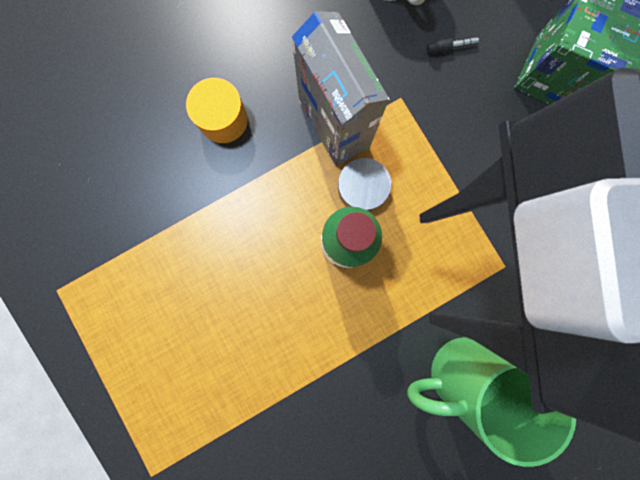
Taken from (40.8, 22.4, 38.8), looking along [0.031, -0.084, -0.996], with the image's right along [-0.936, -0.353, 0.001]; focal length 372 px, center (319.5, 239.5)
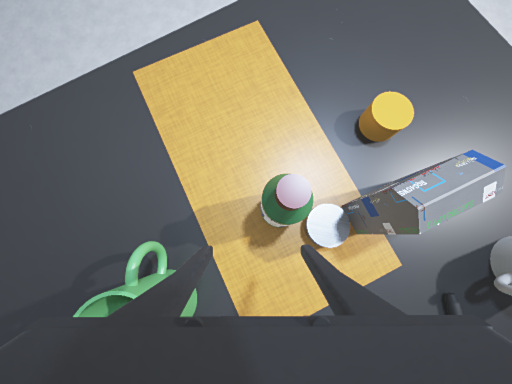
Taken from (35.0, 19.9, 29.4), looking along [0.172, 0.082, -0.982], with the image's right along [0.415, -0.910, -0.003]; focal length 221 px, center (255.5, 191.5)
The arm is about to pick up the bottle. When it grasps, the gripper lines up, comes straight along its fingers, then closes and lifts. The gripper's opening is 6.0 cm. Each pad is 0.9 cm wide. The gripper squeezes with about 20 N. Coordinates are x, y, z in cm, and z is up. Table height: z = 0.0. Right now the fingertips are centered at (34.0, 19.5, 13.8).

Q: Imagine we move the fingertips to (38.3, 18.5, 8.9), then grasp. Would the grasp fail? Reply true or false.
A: true

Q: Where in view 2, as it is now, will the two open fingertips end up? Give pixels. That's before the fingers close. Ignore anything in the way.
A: (253, 208) and (317, 208)

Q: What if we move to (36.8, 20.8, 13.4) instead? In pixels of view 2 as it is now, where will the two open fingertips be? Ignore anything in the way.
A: (214, 207) and (296, 206)

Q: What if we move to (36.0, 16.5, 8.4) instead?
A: (262, 240) and (327, 240)

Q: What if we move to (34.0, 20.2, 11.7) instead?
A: (209, 244) and (286, 244)

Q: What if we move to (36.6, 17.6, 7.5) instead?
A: (254, 229) and (316, 229)

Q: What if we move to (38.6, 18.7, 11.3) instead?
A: (251, 200) and (324, 199)

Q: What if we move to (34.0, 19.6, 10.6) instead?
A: (219, 247) and (291, 246)

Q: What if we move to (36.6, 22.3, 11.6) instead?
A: (201, 203) and (274, 203)

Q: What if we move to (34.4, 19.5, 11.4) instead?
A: (220, 244) and (296, 244)
